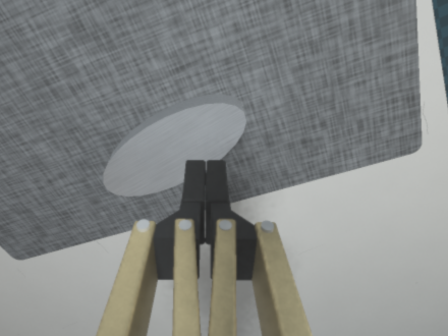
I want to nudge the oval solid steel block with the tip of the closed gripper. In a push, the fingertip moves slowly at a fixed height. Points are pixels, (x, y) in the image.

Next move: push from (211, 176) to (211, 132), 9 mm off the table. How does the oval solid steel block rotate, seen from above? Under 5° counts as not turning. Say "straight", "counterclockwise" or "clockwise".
counterclockwise
